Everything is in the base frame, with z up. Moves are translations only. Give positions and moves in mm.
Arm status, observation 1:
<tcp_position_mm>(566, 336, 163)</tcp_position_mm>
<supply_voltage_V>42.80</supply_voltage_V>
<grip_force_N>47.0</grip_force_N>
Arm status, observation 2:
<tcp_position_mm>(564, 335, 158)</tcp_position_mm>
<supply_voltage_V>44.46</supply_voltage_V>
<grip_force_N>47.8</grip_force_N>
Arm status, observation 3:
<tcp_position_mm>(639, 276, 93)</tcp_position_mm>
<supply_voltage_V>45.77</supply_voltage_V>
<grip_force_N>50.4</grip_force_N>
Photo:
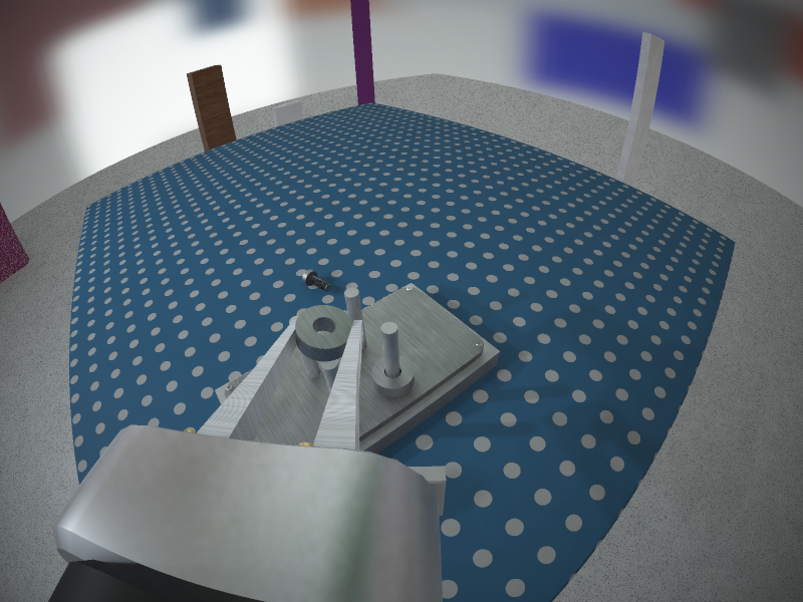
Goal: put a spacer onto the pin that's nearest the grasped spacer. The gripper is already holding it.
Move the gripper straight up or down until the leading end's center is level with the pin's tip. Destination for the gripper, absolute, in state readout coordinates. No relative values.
(639, 276, 75)
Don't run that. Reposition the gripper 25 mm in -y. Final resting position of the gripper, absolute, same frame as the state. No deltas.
(639, 251, 93)
